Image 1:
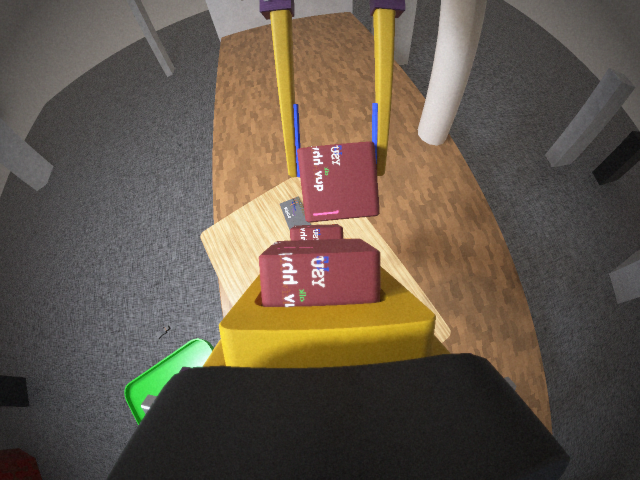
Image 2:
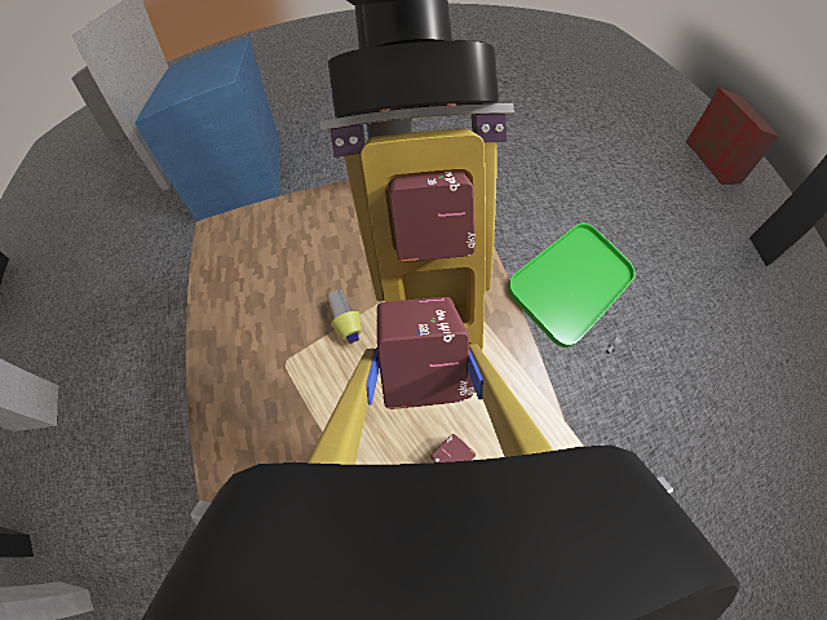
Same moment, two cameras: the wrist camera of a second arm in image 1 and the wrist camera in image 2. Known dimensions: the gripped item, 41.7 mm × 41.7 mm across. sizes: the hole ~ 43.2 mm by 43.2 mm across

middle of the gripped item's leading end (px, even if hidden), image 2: [415, 332]
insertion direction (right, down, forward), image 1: [0.03, 0.99, 0.12]
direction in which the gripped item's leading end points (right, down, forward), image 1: [0.11, 0.95, 0.29]
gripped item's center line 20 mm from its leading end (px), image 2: [420, 350]
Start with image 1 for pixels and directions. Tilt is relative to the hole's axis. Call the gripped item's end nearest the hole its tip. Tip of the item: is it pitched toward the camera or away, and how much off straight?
Away, 10°
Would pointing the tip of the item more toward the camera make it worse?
No
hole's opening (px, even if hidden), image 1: [317, 258]
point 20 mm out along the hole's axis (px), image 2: [441, 321]
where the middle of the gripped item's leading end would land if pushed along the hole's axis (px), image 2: [413, 303]
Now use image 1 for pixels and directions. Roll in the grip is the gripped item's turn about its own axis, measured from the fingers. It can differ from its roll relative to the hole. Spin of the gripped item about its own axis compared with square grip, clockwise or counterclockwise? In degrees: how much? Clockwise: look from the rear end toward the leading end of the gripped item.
1° counterclockwise
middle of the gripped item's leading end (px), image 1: [341, 212]
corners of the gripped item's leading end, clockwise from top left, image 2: [377, 303], [450, 297], [450, 357], [384, 364]
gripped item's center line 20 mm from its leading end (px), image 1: [338, 180]
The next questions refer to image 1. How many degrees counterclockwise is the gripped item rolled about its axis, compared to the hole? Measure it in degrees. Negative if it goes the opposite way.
-4
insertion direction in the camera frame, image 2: [-0.04, -0.59, 0.81]
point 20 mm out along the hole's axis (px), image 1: [316, 227]
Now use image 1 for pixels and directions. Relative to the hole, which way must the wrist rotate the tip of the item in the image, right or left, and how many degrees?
Left, 4 degrees
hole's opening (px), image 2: [438, 301]
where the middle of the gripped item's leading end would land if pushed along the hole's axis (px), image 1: [342, 258]
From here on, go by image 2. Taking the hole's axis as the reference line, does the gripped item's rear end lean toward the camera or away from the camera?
toward
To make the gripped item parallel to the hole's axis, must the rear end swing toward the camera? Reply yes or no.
no
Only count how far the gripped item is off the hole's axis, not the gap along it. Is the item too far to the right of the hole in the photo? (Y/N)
N
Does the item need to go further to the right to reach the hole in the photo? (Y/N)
Y
